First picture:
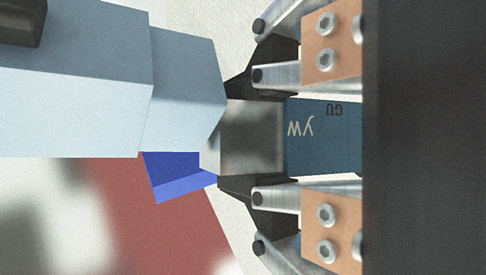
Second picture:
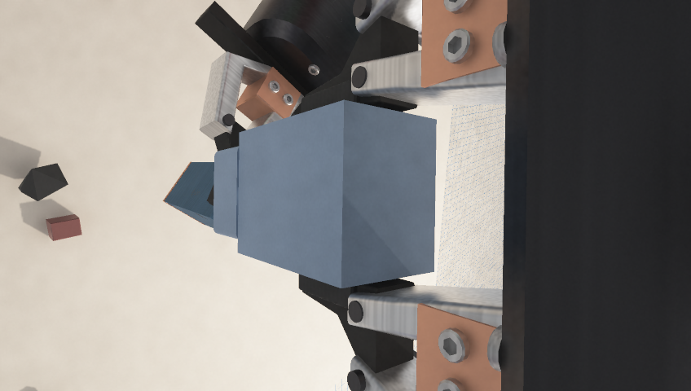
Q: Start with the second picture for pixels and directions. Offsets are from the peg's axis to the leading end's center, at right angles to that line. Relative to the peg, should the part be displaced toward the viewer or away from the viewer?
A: Away from the viewer
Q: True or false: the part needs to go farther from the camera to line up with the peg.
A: True
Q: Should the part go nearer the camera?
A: No
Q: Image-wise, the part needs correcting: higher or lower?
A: Lower
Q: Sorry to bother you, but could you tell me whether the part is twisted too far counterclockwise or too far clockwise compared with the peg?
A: Counterclockwise
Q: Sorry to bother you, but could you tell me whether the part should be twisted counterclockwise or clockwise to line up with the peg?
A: Clockwise
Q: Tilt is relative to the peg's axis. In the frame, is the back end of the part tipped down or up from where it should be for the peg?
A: up
